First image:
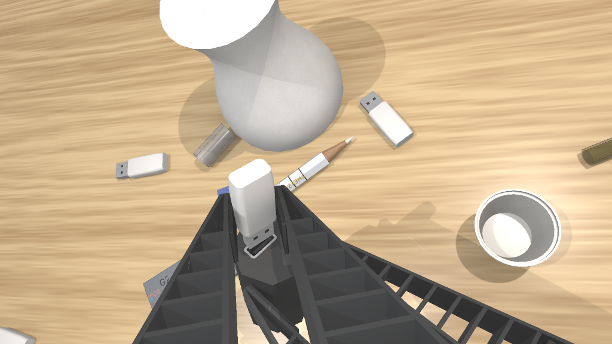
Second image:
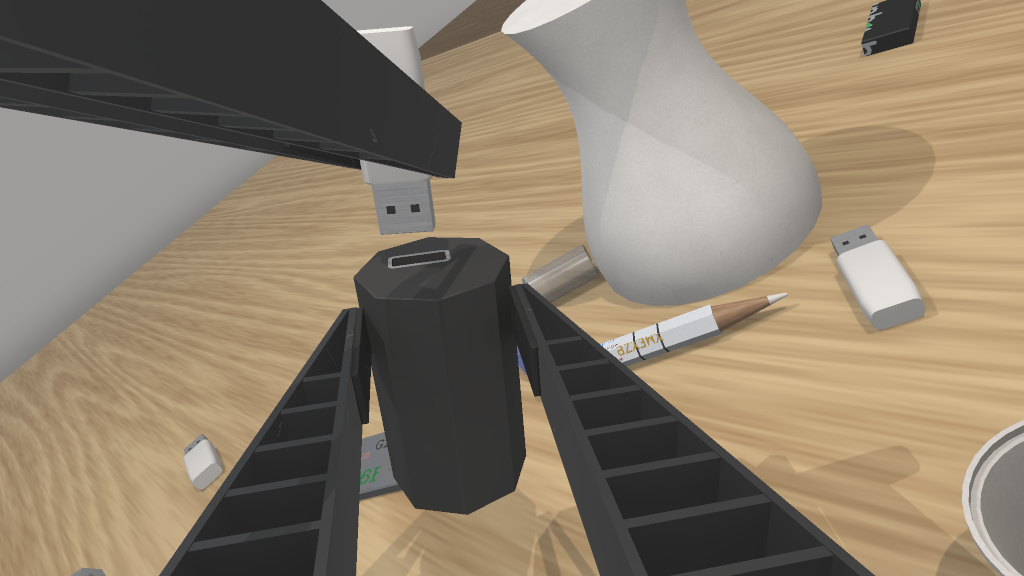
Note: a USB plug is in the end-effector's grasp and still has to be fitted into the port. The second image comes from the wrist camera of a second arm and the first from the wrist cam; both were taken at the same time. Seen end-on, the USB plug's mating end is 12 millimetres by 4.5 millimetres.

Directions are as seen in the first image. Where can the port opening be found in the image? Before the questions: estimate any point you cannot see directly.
(260, 243)
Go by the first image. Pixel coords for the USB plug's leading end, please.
(259, 237)
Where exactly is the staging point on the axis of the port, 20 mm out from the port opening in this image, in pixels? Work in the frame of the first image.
(257, 217)
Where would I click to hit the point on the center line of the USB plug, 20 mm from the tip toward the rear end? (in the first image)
(255, 210)
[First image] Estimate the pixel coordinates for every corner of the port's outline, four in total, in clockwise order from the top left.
(245, 249), (266, 230), (274, 237), (253, 256)
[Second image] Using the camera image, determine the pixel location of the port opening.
(419, 259)
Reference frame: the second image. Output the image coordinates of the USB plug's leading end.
(408, 229)
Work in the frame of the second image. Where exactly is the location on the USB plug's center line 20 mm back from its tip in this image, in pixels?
(394, 141)
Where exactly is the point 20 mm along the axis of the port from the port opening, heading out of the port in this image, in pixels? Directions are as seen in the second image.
(406, 175)
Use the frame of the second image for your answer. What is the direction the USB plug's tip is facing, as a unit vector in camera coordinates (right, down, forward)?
[0.08, 0.89, 0.45]
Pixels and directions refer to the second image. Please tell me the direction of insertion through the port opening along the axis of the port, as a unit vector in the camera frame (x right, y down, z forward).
[0.08, 0.89, 0.45]
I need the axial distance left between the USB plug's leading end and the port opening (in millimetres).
7.9
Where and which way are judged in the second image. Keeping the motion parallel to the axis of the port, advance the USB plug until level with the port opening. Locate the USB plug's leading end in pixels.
(413, 262)
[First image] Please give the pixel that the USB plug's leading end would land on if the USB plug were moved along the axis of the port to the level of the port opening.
(260, 247)
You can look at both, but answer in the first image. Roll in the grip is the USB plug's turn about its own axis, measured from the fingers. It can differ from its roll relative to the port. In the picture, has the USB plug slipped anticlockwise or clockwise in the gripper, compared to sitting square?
anticlockwise
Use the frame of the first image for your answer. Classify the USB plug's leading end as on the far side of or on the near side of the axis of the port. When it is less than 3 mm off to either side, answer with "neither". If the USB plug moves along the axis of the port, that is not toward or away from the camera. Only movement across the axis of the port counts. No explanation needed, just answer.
neither
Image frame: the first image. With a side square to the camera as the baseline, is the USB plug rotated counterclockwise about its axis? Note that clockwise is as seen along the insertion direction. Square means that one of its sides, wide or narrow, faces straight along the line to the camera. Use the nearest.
Yes
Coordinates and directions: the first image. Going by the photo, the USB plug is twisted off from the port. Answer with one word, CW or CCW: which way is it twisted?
CW
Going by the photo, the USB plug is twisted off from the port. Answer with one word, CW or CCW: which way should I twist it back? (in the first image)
CCW
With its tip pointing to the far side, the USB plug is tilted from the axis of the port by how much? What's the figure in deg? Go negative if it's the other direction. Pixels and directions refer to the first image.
0
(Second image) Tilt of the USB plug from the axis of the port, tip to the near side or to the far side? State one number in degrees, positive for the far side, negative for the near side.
0
